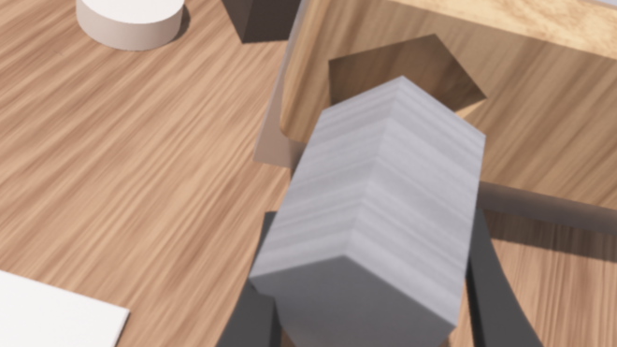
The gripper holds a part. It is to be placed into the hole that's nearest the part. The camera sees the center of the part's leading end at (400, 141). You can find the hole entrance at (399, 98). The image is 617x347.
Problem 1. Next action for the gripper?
Swing the part's back end 14° right and 5° away from the camera, pivoting on its leading end. Twist it 20° clockwise, as seen from its back end. Move the part 1 mm away from the camera. Then slide it straight in.
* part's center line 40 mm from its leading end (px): (355, 298)
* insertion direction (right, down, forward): [0.04, -0.72, 0.70]
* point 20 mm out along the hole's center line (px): (404, 163)
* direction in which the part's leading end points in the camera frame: [0.29, -0.65, 0.70]
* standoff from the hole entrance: 15 mm
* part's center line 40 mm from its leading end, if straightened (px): (413, 313)
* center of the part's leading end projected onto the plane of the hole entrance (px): (397, 94)
